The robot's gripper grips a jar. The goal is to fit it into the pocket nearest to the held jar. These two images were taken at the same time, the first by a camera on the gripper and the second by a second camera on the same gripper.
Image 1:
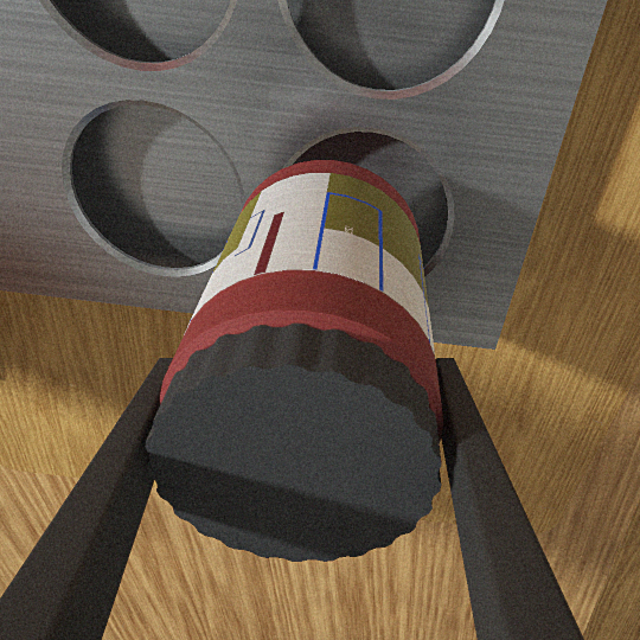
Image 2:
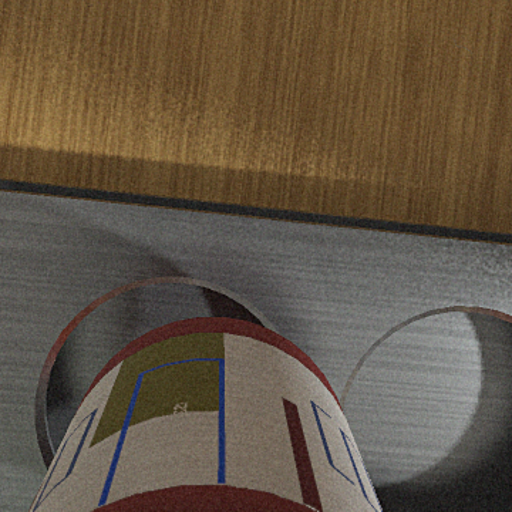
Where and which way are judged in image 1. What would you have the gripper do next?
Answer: Move the jar 9.8 mm to the right and 1.7 mm nearer to the camera. Then guide it straight in.
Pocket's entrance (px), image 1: (361, 221)
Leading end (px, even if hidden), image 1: (327, 248)
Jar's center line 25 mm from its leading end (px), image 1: (321, 287)
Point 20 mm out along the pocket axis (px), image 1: (358, 246)
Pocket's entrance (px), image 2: (169, 409)
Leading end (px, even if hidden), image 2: (210, 452)
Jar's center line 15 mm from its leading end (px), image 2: (209, 490)
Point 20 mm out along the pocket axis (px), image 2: (164, 450)
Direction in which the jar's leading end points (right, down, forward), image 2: [-0.03, 0.01, 1.00]
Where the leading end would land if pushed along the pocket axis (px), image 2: (209, 408)
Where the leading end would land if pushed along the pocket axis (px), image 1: (333, 220)
